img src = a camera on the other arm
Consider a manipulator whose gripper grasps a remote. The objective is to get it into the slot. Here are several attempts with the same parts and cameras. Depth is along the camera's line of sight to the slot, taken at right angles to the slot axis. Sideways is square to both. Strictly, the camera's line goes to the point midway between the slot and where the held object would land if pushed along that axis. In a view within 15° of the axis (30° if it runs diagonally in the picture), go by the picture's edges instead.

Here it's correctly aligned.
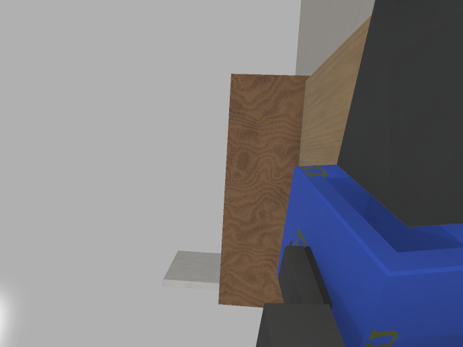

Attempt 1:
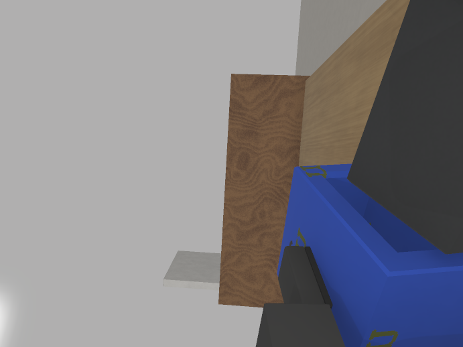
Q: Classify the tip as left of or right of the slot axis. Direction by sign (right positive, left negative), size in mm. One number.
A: 5.8
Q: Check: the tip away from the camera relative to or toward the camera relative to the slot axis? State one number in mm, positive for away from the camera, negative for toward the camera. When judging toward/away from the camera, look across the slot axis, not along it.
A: -6.0
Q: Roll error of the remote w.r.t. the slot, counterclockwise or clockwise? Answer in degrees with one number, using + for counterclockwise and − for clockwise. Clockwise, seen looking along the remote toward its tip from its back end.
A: 7
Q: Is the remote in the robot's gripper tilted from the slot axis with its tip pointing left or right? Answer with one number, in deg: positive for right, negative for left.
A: -4
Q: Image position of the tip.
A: [410, 210]
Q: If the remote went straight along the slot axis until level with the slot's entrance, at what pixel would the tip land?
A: [407, 218]
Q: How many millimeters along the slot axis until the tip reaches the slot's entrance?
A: 2.4 mm

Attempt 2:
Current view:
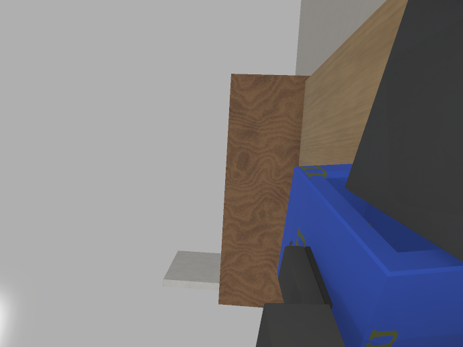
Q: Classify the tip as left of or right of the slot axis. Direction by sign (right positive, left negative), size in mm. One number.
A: 7.3
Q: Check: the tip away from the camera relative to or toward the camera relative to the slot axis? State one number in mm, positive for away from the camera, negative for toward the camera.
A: -7.3
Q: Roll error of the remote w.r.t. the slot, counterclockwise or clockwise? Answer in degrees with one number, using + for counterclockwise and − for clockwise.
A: 15
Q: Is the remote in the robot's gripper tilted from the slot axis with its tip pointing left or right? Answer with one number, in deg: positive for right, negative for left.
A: -3
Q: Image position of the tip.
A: [414, 217]
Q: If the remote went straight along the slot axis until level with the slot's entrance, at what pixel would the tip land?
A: [412, 222]
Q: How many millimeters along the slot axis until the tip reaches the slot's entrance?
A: 1.6 mm

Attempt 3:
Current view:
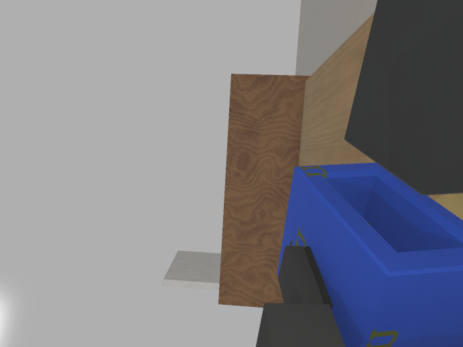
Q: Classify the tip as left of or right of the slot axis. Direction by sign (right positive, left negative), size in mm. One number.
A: 0.4
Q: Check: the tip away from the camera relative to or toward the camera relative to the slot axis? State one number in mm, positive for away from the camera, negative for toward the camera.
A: 0.5
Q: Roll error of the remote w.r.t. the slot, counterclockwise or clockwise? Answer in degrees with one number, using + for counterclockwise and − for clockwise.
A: 0
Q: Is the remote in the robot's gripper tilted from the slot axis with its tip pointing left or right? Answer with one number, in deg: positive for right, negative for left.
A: 0
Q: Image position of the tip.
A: [401, 163]
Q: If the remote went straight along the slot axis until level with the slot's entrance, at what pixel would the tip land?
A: [387, 201]
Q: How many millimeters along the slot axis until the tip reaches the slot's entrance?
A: 11.8 mm

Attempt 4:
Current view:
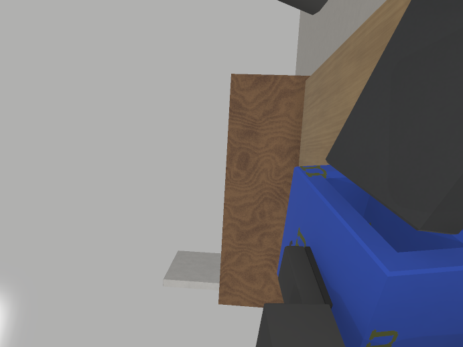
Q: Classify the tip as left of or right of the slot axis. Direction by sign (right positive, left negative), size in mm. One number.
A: -1.6
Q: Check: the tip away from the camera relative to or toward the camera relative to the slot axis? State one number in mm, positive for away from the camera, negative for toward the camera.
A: -4.6
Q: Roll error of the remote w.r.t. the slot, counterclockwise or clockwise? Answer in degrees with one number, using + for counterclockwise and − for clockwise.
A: 11
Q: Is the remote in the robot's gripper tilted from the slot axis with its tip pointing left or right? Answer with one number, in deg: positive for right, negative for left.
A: -14
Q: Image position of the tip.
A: [382, 194]
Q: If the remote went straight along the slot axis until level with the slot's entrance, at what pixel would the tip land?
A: [377, 207]
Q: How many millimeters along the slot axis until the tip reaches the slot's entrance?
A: 4.2 mm

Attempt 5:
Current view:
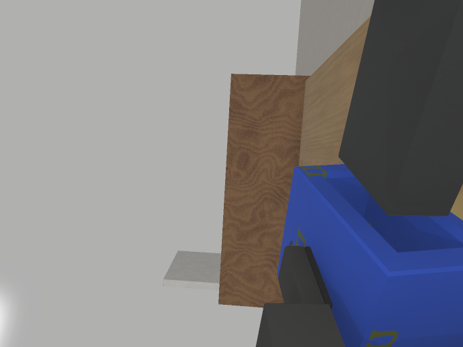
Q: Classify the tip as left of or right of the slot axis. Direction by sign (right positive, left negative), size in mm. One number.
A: -2.1
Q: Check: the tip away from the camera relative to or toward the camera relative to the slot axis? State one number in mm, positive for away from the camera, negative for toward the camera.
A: 1.2
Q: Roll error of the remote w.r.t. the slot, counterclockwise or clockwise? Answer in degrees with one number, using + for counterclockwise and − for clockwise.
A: -8
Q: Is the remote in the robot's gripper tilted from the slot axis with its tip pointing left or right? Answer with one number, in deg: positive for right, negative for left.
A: 0
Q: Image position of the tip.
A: [383, 183]
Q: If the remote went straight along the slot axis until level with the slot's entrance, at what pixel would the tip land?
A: [378, 198]
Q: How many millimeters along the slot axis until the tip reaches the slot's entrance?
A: 4.8 mm

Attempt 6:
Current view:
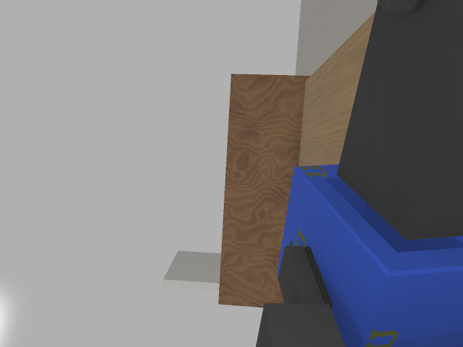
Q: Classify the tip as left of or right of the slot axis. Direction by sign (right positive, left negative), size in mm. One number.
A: 0.7
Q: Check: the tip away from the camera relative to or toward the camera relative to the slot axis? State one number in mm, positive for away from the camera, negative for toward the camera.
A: -0.3
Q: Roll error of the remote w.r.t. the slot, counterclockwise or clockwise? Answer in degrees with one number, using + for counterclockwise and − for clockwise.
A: 0
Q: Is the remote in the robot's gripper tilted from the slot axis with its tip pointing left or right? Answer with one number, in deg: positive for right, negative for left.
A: 0
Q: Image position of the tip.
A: [389, 202]
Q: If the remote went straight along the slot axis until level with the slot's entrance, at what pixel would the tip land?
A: [388, 203]
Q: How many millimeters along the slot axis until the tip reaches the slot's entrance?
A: 0.2 mm

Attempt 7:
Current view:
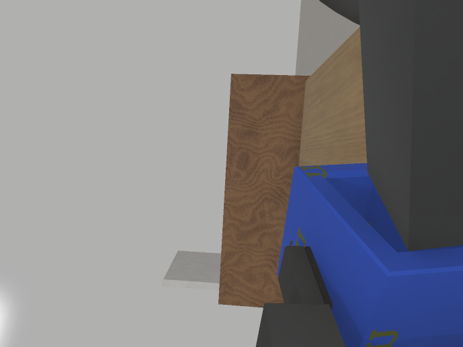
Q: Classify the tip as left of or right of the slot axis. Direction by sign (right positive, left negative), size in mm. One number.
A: 6.3
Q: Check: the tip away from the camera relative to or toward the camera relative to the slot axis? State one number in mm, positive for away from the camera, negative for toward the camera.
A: -3.2
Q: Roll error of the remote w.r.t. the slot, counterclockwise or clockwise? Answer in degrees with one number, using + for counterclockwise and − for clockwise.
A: -16
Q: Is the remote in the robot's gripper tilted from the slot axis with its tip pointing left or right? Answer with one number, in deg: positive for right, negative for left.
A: 13
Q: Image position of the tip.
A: [414, 203]
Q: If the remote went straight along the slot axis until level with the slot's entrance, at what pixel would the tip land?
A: [410, 214]
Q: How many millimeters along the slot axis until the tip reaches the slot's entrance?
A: 3.5 mm
